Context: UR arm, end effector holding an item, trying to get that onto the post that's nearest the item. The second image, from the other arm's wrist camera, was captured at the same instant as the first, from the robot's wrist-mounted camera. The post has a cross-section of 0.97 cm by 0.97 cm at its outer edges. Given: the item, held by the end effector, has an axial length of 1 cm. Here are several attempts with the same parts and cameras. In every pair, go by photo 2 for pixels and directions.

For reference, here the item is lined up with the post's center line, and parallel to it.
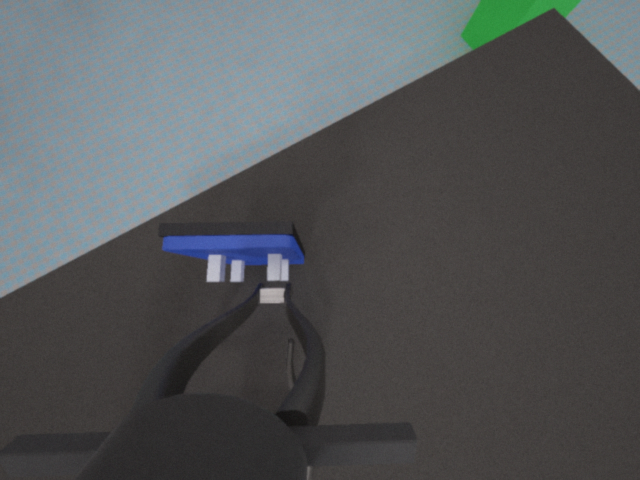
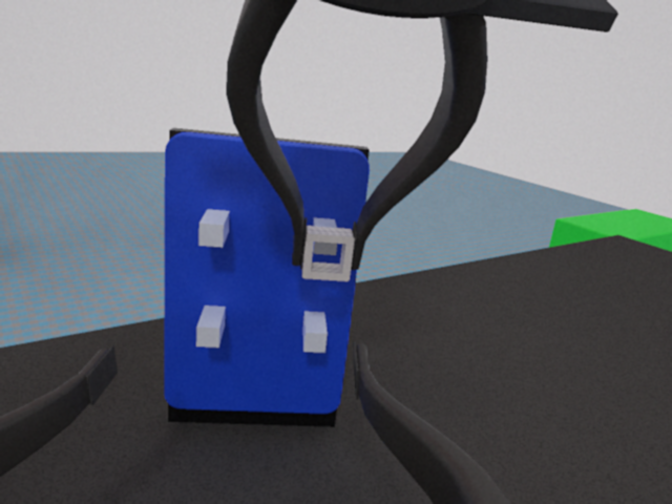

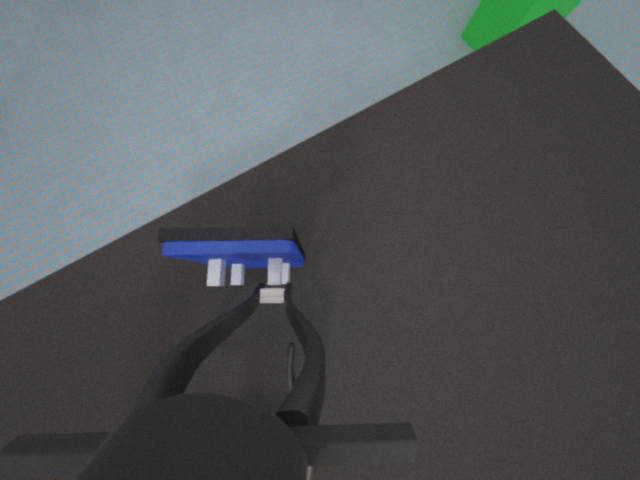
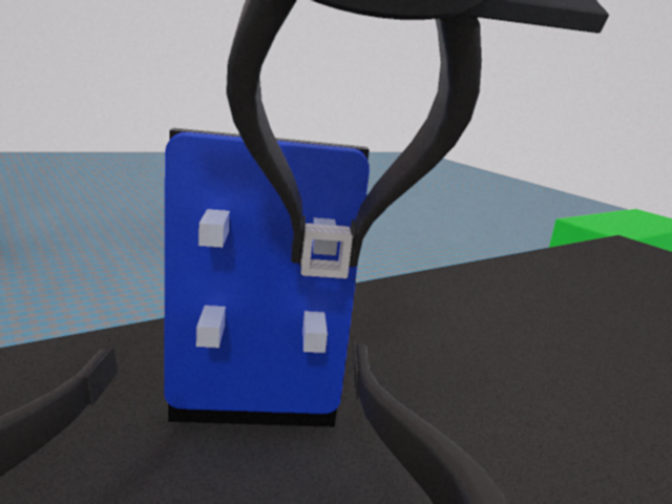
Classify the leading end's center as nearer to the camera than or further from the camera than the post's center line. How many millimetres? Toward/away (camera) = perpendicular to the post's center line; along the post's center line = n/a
Further, 0.1 mm

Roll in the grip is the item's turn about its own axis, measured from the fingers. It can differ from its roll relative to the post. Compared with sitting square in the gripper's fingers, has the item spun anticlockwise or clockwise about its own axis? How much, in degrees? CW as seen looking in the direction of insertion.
0°
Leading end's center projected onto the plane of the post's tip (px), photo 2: [324, 244]

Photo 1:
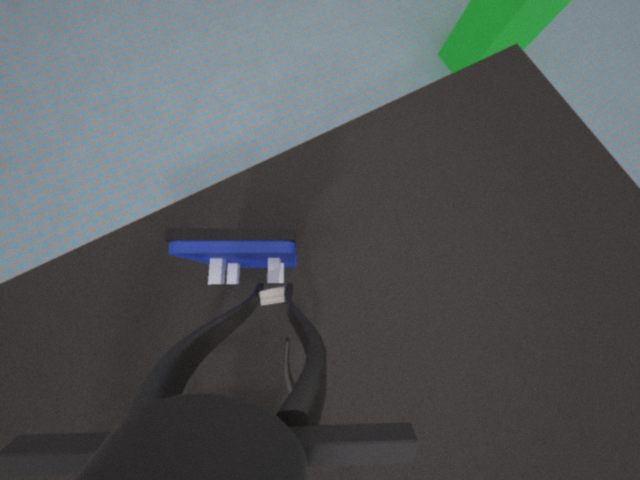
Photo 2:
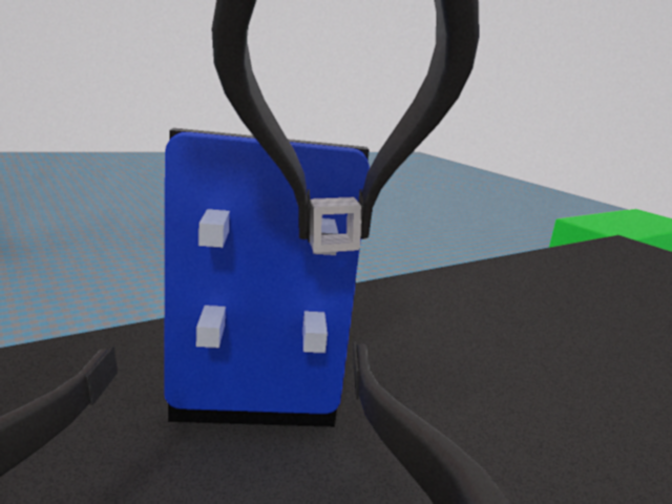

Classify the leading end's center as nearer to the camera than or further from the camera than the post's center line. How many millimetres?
Nearer, 11.0 mm

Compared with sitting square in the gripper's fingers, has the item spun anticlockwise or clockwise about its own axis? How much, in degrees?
0°
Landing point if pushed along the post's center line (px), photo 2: [331, 217]
